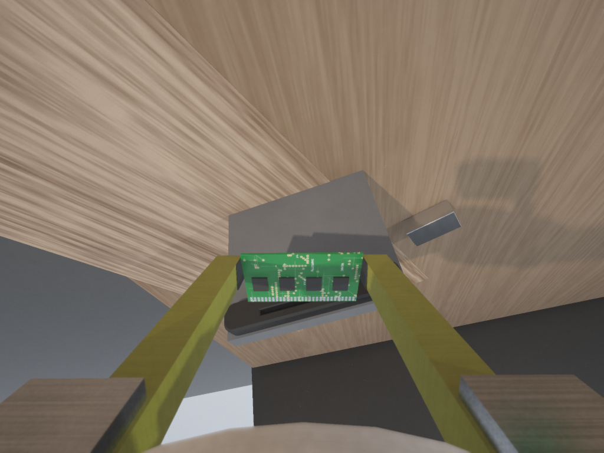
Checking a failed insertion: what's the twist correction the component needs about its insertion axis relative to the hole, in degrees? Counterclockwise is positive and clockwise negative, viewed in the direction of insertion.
5°
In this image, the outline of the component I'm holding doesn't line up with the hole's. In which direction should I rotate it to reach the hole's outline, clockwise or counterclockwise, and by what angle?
Counterclockwise, 5°.
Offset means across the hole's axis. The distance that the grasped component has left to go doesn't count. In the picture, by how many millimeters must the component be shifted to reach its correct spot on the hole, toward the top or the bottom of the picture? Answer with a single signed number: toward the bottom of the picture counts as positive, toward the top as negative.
-5.7 mm
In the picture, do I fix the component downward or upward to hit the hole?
Fix it upward in the picture.
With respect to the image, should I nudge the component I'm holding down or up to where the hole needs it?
up
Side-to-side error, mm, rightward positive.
1.1 mm
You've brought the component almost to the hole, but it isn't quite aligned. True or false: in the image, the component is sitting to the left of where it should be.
False
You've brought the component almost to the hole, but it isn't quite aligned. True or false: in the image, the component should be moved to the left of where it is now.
True
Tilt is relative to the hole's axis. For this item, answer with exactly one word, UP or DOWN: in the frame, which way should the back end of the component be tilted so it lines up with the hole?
DOWN
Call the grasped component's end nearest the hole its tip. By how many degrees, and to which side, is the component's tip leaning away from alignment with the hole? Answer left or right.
17 degrees, left
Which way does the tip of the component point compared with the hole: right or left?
Left
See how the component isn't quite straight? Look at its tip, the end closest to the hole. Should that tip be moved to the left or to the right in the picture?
Right
